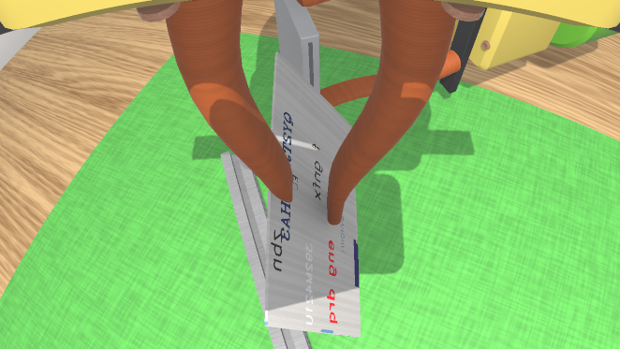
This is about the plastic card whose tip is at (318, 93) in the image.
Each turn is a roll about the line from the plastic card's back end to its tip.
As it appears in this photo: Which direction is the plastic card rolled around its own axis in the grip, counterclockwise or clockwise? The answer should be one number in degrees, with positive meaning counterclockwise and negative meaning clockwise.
31

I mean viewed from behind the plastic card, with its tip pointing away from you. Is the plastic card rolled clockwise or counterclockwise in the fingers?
Counterclockwise

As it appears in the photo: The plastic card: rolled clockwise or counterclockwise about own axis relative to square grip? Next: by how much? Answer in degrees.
Counterclockwise, 31 degrees

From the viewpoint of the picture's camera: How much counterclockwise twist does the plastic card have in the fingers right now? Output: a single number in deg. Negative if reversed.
31
